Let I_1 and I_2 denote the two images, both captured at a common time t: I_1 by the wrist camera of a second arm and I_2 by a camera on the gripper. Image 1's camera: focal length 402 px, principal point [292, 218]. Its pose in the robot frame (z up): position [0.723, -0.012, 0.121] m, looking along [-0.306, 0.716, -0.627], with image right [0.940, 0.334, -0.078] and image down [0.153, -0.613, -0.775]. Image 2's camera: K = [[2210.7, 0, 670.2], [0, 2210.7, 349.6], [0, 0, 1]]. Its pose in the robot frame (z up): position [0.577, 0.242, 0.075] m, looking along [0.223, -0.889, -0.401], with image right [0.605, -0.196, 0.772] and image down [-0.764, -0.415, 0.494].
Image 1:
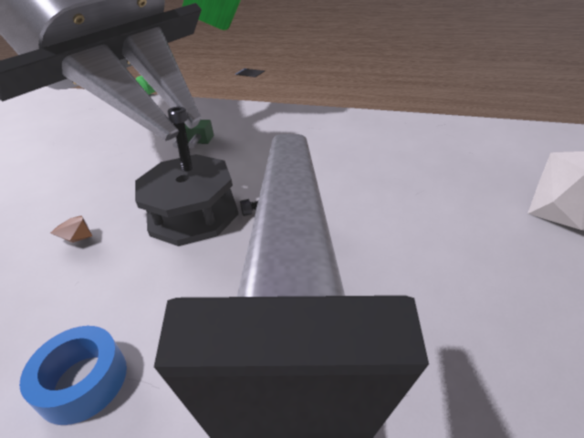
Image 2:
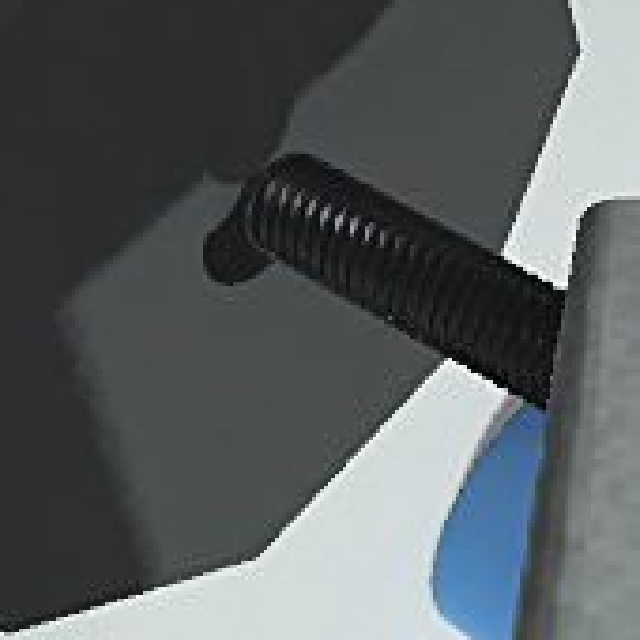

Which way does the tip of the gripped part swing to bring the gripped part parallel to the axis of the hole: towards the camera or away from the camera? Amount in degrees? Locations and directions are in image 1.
away, 1.3°
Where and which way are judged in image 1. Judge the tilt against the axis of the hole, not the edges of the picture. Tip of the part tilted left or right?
Left
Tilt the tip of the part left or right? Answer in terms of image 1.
Right
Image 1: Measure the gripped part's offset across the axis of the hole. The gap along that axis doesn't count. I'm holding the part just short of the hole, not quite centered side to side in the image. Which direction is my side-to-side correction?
Leftward.
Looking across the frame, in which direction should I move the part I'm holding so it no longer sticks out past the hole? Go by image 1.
To the left.
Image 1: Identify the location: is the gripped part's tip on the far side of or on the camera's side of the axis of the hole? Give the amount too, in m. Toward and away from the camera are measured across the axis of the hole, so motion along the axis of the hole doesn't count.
far side, 0.0028 m
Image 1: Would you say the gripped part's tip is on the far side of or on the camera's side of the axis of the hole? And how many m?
far side, 0.0028 m
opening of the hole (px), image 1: [182, 178]
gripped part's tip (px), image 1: [187, 169]
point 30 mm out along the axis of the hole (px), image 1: [167, 128]
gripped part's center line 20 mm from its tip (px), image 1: [181, 135]
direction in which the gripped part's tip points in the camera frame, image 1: [0.00, 0.81, 0.59]
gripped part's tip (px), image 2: [281, 200]
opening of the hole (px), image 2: [253, 226]
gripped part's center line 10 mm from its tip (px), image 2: [418, 276]
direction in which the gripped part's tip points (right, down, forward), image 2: [-0.79, -0.42, 0.45]
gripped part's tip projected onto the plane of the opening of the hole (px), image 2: [237, 170]
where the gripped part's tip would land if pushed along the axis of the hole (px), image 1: [188, 174]
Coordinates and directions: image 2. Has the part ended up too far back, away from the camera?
No
